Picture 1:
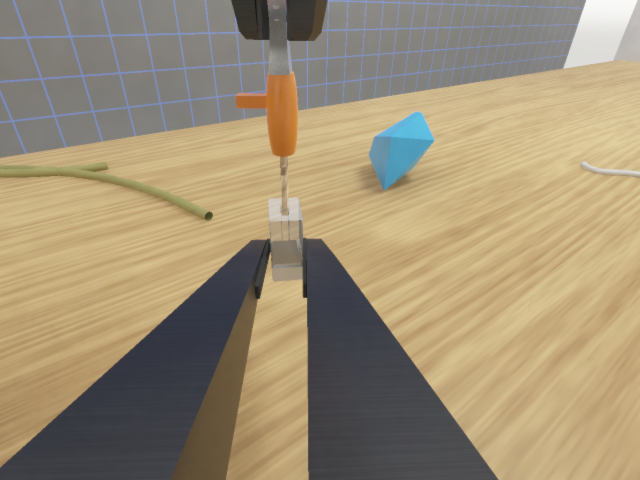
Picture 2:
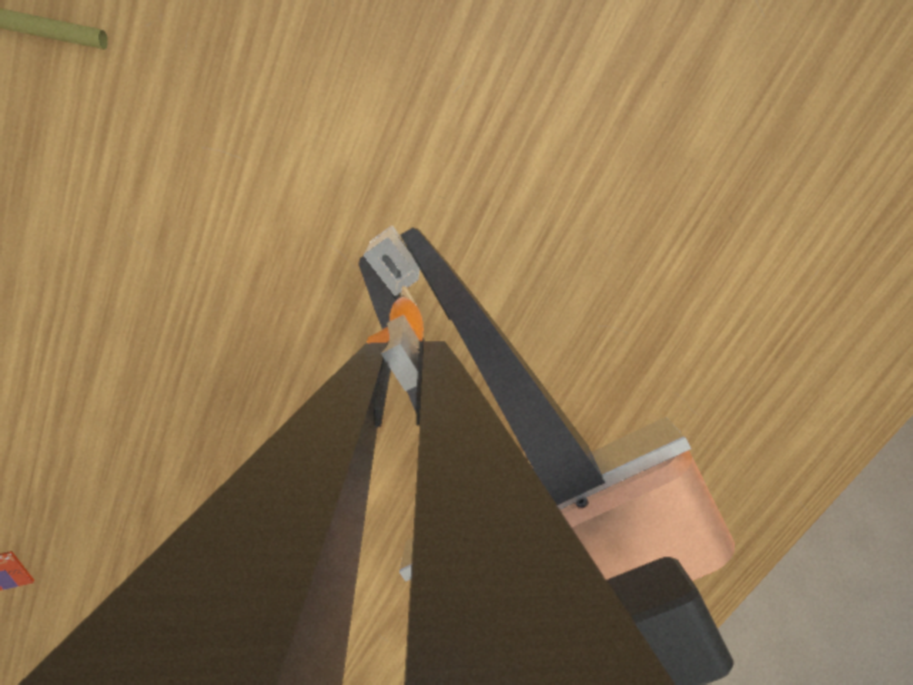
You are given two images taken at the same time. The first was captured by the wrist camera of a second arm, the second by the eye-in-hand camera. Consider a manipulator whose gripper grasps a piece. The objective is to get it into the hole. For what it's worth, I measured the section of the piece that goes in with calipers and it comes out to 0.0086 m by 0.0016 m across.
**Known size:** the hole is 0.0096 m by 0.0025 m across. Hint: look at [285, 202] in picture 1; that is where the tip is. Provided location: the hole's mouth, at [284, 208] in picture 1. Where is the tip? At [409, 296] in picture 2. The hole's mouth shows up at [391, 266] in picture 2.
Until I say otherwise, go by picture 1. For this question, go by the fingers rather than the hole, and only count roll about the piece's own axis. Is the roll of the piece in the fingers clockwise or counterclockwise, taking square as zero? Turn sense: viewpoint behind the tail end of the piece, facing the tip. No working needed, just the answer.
Counterclockwise

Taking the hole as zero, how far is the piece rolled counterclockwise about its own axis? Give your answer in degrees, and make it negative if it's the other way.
-7

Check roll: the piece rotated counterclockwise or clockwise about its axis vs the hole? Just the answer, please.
Clockwise

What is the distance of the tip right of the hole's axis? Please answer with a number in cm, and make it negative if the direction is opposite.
0.0

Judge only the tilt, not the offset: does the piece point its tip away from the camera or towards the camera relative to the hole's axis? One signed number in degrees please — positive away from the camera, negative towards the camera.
0

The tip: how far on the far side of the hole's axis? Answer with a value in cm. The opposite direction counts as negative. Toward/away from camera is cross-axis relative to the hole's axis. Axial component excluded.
-1.0

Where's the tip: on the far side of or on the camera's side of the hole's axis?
Camera's side

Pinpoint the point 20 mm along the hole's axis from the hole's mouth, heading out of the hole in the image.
[282, 149]

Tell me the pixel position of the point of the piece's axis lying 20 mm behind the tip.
[283, 135]

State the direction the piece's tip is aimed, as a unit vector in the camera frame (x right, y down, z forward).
[-0.02, 0.87, 0.50]

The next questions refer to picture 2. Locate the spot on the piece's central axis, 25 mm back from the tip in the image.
[407, 322]

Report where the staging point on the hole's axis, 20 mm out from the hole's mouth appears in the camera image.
[387, 282]

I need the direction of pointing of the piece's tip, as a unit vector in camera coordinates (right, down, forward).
[-0.05, -0.37, 0.93]

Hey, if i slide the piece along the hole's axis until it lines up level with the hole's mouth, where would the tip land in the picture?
[409, 291]

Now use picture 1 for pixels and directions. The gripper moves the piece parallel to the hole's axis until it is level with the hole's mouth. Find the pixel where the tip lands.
[286, 223]
